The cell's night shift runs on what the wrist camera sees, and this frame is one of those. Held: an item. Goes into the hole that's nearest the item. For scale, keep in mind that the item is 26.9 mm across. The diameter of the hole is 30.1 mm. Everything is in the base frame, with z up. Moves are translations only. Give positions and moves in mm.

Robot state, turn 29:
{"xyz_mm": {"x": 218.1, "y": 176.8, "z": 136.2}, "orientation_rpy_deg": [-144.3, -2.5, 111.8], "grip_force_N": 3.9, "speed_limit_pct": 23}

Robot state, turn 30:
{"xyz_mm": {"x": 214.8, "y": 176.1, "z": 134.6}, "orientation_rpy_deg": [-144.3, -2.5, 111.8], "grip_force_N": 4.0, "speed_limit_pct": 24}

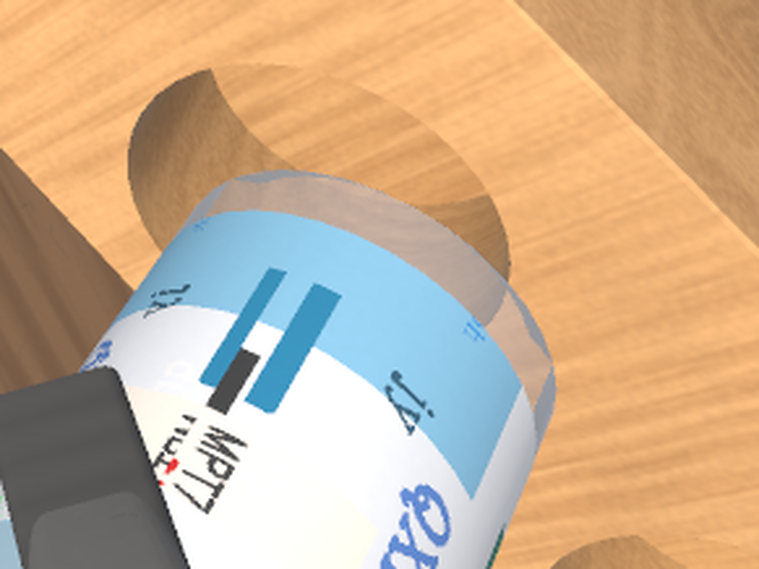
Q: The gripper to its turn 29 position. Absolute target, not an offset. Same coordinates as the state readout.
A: {"x": 218.1, "y": 176.8, "z": 136.2}

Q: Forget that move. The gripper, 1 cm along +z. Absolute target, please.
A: {"x": 214.8, "y": 176.1, "z": 144.6}

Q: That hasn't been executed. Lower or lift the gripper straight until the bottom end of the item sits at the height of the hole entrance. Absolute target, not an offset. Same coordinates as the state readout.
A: {"x": 214.8, "y": 176.1, "z": 126.3}
